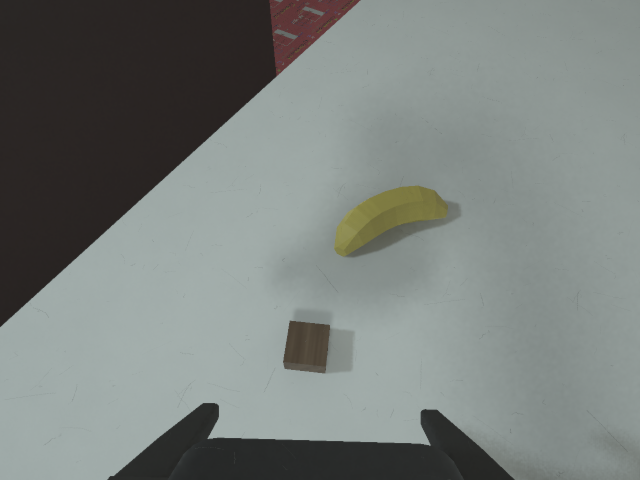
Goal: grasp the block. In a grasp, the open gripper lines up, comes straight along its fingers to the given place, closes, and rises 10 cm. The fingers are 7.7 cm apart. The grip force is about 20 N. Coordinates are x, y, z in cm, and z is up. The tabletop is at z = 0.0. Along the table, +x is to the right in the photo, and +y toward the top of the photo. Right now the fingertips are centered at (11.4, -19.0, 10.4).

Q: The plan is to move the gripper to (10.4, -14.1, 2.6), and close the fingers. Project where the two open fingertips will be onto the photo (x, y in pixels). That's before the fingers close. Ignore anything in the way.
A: (239, 351) and (366, 355)

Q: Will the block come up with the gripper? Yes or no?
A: No

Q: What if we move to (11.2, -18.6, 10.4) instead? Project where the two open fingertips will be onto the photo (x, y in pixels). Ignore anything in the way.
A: (216, 401) and (415, 407)

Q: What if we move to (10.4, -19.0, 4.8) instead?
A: (222, 433) and (376, 438)

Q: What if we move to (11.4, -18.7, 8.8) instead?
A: (227, 412) and (411, 417)
